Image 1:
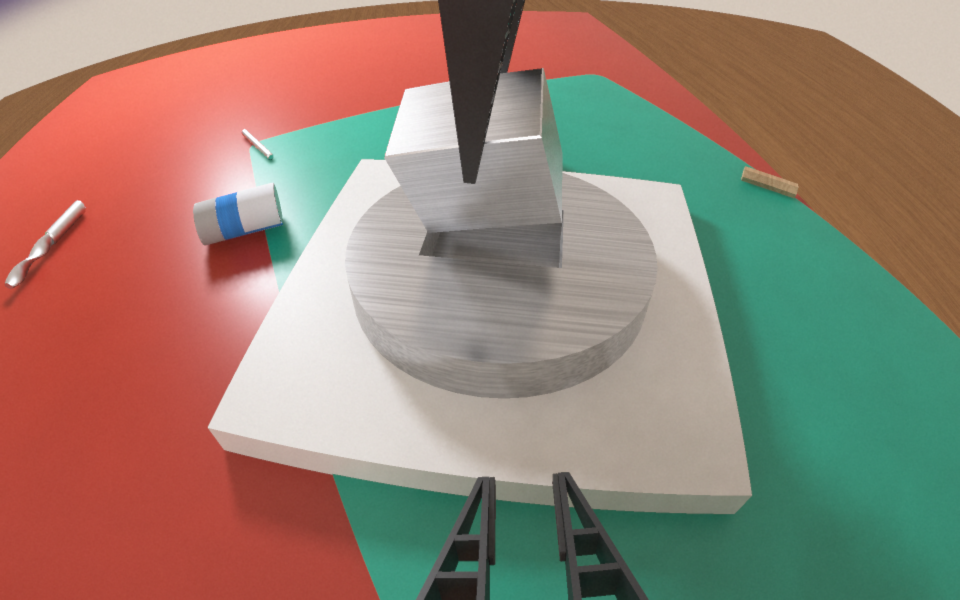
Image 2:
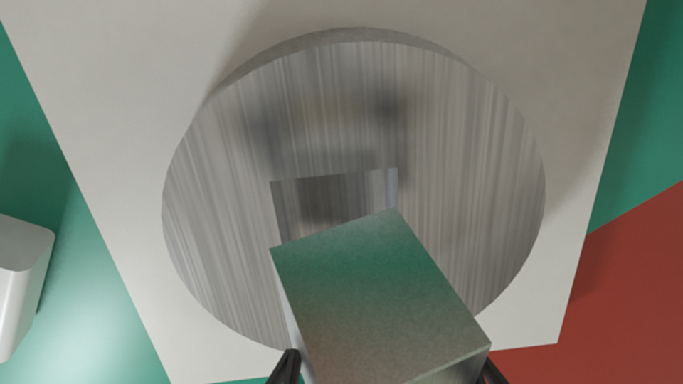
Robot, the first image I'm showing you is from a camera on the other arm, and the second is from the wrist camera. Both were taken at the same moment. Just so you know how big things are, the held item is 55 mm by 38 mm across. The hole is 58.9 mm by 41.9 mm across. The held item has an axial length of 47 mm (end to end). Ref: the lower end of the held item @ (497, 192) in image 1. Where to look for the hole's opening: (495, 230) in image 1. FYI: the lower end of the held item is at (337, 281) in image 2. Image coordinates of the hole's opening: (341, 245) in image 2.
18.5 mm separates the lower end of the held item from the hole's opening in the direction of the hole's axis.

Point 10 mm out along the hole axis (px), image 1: (495, 212)
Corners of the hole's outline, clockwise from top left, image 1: (439, 200), (563, 210), (561, 268), (418, 255)
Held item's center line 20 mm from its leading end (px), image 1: (484, 159)
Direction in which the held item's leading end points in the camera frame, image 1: [0.26, 0.48, 0.84]
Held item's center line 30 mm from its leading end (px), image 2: (378, 365)
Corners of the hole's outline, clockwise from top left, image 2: (269, 181), (397, 167), (400, 297), (294, 309)
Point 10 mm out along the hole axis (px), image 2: (343, 263)
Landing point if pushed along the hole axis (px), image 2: (334, 246)
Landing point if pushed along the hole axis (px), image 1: (496, 227)
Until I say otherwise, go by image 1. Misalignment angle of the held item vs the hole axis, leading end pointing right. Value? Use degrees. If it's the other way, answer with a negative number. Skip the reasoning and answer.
14
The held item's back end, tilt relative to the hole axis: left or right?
Left
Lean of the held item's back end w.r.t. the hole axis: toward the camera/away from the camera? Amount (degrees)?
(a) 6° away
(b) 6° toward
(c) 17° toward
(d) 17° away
c
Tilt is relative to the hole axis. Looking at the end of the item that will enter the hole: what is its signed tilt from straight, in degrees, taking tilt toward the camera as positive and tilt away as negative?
-17°
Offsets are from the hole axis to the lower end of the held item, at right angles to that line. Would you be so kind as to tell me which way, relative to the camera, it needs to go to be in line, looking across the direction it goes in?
Toward the camera
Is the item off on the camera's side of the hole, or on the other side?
the other side
